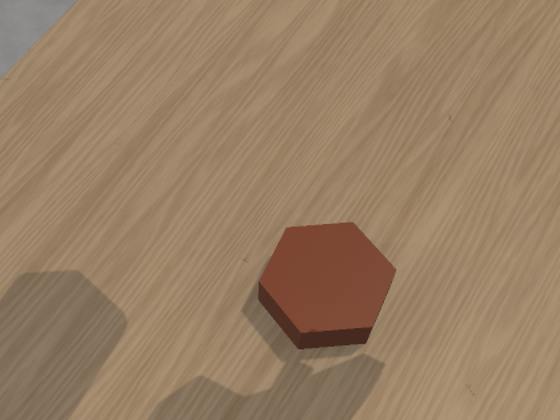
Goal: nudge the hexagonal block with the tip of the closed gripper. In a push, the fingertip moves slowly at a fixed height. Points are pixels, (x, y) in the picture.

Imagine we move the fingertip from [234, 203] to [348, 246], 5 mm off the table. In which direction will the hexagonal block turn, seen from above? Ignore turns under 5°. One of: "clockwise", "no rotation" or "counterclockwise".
clockwise
